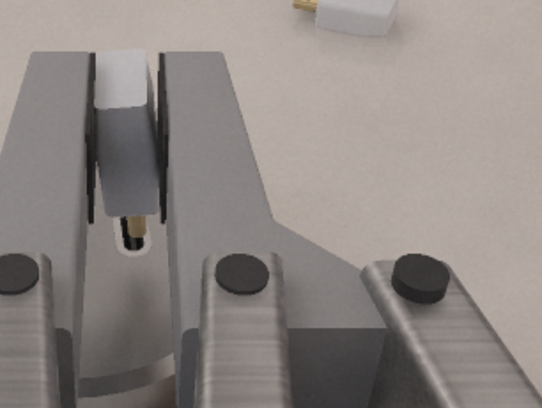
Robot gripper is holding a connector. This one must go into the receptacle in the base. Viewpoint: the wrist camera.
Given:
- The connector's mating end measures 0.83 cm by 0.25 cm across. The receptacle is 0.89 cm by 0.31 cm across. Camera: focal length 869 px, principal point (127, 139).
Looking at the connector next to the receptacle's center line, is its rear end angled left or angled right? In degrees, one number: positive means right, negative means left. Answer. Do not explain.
-3.2
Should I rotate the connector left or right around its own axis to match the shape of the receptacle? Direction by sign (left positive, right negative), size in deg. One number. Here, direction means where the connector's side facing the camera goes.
-6.0
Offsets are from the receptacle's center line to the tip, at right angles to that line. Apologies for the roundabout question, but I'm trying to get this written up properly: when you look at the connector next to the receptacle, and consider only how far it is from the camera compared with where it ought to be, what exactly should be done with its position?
Move it farther from the camera
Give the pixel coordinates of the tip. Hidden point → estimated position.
(137, 218)
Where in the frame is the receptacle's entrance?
(131, 231)
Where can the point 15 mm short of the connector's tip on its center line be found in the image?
(127, 135)
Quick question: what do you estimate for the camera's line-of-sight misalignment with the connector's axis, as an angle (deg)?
46.6 degrees
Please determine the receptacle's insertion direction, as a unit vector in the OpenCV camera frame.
[0.04, 0.80, 0.59]
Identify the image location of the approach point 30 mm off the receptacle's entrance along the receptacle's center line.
(123, 62)
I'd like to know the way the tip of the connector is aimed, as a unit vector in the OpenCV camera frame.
[0.09, 0.78, 0.62]
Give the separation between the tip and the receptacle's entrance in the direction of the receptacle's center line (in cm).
0.76 cm
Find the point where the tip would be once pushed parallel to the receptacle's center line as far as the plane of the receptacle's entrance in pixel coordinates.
(139, 256)
